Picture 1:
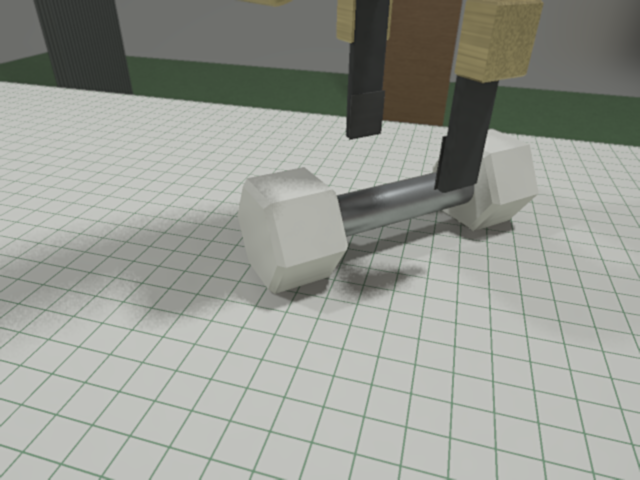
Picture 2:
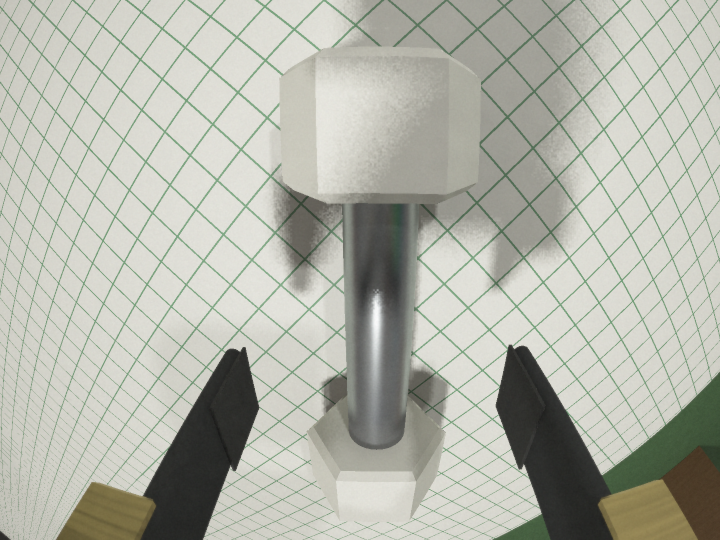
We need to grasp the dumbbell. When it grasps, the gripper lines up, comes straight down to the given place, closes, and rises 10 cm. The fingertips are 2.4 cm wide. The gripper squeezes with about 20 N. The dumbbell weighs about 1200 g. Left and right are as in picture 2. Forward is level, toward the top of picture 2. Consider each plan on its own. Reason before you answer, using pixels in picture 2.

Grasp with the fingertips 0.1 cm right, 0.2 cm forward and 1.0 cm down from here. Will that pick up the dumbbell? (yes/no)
Open fingertips: (262, 356) and (495, 353)
Their height above the table: 4.4 cm
Way in: clear.
Between the pads: nothing. They close 0.5 cm short of it.
Answer: no

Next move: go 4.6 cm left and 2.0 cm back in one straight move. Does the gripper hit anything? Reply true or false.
Path of the gripper's tip: (377, 382) to (240, 420)
Height above the table: 5.4 cm to 5.4 cm
Nothing is in the way.
Answer: false

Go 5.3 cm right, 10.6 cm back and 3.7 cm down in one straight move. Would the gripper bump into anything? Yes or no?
Path of the gripper's tip: (377, 382) to (466, 483)
Height above the table: 5.4 cm to 1.7 cm
After 4.3 cm, a finger hits the dumbbell at (326, 455).
Answer: Yes
